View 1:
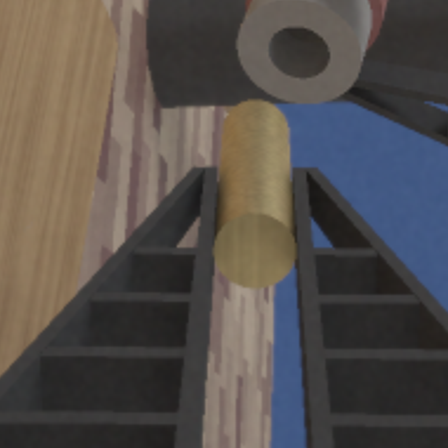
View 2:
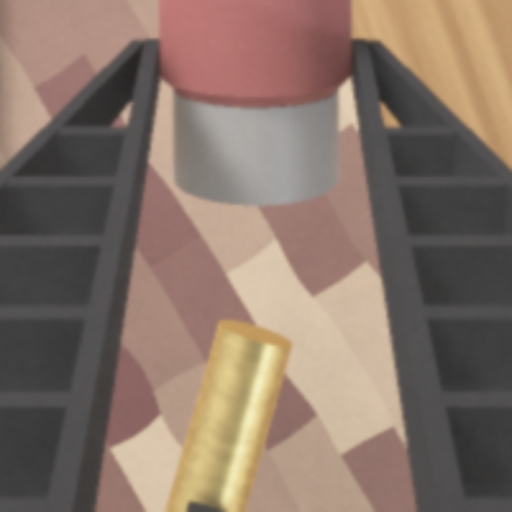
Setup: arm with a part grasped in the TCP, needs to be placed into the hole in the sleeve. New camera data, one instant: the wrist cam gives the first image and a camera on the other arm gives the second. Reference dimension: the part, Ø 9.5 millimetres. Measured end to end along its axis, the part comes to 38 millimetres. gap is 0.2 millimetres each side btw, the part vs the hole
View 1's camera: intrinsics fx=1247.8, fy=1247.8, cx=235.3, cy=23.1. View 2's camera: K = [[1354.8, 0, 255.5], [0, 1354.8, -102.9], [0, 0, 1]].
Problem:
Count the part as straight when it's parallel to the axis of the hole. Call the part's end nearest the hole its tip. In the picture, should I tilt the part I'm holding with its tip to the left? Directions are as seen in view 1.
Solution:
No
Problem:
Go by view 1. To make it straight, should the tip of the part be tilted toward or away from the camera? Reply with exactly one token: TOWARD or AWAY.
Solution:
TOWARD
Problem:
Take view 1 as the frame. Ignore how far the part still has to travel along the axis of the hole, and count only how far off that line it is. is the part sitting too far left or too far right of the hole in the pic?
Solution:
too far left
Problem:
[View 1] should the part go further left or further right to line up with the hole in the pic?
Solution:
further right
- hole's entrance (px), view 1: x=298, y=52
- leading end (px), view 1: x=255, y=131
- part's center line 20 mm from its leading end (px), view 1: x=255, y=187
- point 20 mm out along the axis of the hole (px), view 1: x=273, y=130
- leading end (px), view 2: x=255, y=333
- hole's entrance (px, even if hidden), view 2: x=256, y=177
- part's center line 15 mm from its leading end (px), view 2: x=221, y=454
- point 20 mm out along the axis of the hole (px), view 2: x=257, y=336
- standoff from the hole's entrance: 20.7 mm
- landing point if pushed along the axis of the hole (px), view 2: x=255, y=170
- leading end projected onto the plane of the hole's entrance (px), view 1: x=283, y=50
